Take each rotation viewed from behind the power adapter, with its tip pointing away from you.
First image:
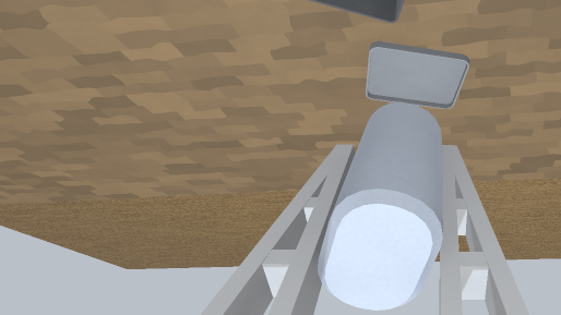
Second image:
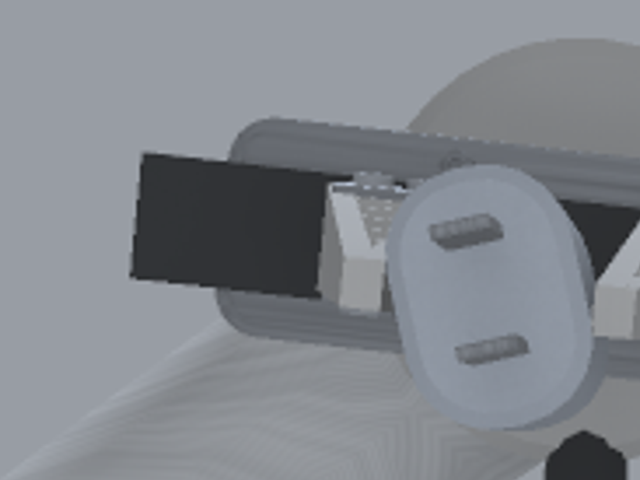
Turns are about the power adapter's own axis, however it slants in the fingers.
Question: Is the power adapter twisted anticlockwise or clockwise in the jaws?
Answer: Clockwise
